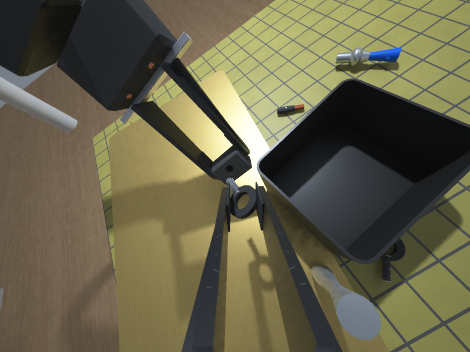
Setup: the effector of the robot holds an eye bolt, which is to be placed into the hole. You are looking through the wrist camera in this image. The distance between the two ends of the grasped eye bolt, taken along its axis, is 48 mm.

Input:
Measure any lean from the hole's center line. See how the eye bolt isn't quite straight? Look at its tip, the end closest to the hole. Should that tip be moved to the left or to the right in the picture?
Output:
Right
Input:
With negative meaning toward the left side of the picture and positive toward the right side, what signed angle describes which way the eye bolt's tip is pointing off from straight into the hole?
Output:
-21°
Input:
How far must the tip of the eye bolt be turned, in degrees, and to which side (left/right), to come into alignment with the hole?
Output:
21 degrees, right
